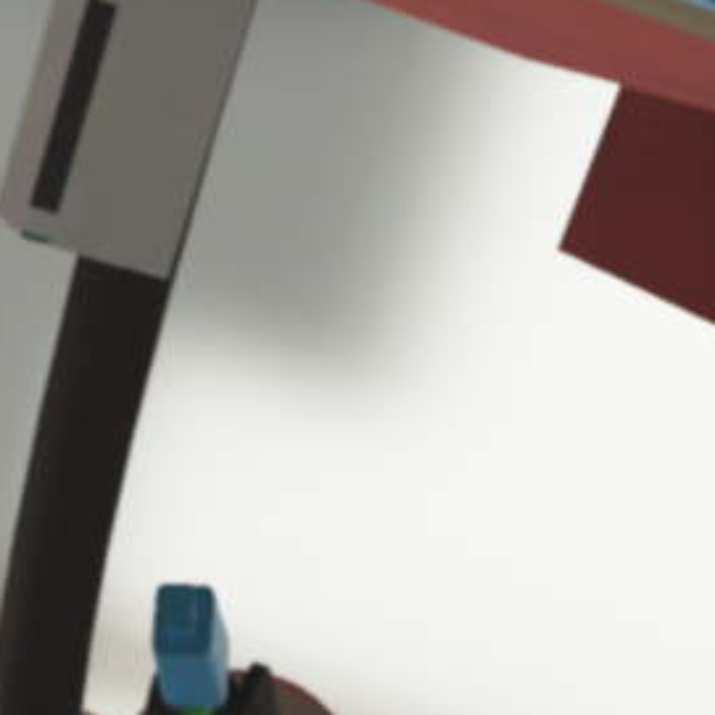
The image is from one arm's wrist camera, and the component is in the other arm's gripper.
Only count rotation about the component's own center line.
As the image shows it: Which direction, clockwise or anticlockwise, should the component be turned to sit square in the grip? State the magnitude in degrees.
clockwise, 18°

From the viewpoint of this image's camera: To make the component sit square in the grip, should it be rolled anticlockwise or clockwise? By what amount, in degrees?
clockwise, 18°
